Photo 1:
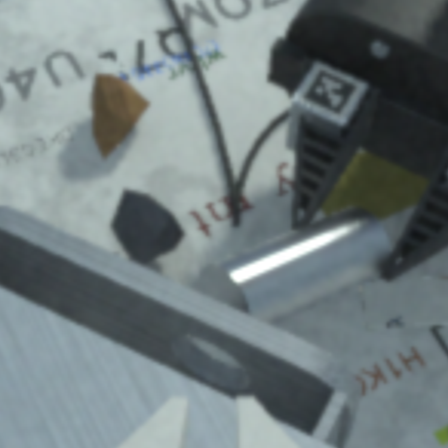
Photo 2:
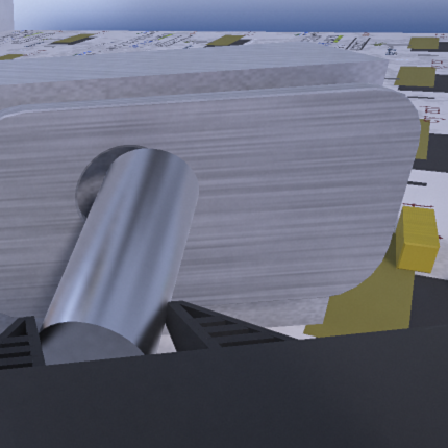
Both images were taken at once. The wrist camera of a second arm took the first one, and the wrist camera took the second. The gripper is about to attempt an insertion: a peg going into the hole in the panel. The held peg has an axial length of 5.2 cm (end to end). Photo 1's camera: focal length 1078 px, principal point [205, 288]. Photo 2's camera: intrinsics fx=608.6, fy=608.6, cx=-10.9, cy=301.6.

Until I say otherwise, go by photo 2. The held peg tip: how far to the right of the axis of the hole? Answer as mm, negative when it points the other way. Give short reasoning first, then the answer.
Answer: Tip at [150, 188], hole at [123, 193]
Gap along the axis ≈ 8.2 mm
Pushed straight in, it lands at [141, 177]
Its miss has a component of 15.6 px to the right
Scale that way ≈ 4.0 px/mm
Offset = 15.6 / 4.0 = 3.9 mm
So: 3.9
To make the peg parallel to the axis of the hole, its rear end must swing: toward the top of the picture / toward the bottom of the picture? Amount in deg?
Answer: Up, 20 degrees
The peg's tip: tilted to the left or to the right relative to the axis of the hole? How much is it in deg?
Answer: Right, 24 degrees
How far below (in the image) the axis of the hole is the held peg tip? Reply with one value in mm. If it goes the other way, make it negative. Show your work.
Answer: Tip at [150, 188], hole at [123, 193]
Gap along the axis ≈ 8.2 mm
Pushed straight in, it lands at [141, 177]
Its miss has a component of 16.1 px toward the top of the picture
Scale that way ≈ 3.93 px/mm
Offset = 16.1 / 3.93 = 4.1 mm
So: -4.1
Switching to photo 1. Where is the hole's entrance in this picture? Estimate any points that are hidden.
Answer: [222, 341]
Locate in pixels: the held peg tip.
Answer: [222, 303]
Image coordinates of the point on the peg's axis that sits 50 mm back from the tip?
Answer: [356, 245]
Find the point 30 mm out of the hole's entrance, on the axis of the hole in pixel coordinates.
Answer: [273, 254]
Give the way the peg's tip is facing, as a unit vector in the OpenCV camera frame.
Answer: [-0.78, 0.33, -0.54]
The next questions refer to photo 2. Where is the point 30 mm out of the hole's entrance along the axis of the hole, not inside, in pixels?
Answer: [158, 242]
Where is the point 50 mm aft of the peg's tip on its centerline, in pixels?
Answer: [94, 352]
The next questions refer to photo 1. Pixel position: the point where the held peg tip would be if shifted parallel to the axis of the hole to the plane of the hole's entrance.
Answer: [208, 328]
